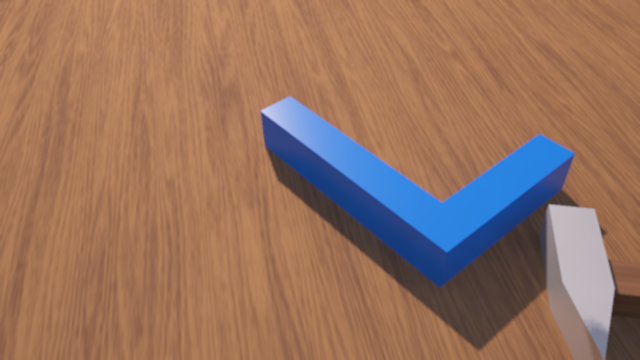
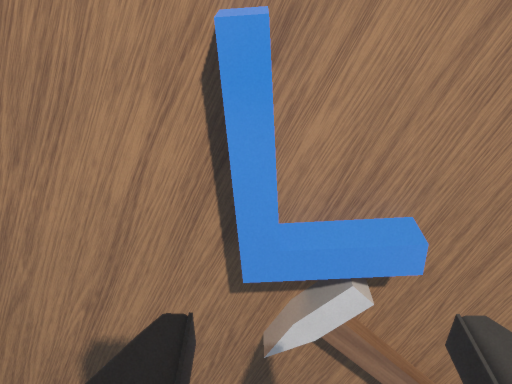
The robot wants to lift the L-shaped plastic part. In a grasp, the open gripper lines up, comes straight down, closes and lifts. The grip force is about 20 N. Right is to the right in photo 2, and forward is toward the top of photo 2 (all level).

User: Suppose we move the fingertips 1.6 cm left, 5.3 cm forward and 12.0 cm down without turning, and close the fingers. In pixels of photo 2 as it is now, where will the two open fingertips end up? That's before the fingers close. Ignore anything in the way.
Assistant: (185, 28) and (330, 28)

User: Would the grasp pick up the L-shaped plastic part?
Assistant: Yes

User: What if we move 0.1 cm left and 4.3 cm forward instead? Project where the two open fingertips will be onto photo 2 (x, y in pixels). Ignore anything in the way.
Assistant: (173, 179) and (498, 181)

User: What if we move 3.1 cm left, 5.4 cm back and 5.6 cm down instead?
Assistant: (151, 309) and (296, 310)

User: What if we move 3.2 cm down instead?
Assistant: (208, 248) and (409, 249)

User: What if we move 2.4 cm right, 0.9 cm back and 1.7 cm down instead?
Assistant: (284, 304) and (499, 306)
